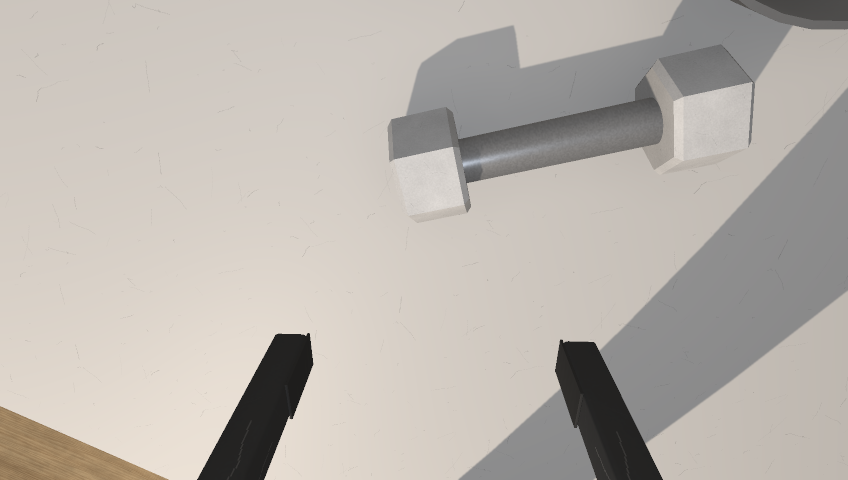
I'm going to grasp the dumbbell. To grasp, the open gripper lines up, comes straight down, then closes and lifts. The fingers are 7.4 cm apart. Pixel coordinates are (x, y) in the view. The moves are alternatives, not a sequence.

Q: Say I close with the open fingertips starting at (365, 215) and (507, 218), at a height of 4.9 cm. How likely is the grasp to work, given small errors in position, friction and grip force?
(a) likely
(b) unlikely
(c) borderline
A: b

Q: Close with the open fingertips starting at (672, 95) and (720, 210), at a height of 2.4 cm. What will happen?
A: A finger hits the dumbbell on the way in.

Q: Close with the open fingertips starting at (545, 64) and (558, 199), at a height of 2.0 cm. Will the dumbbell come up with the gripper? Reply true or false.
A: true

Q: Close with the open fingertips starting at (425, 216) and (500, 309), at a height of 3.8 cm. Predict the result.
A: A finger hits the dumbbell on the way in.

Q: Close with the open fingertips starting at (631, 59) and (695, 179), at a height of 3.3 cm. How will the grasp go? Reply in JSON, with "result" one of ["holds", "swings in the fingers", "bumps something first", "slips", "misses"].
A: {"result": "slips"}

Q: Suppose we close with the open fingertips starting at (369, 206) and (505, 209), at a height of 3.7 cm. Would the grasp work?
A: No

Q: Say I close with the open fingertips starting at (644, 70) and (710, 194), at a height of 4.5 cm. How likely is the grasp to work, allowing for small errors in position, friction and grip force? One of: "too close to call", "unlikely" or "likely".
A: unlikely

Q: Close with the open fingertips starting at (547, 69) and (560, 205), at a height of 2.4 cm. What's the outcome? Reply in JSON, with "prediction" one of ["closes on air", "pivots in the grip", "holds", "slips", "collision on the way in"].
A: {"prediction": "holds"}
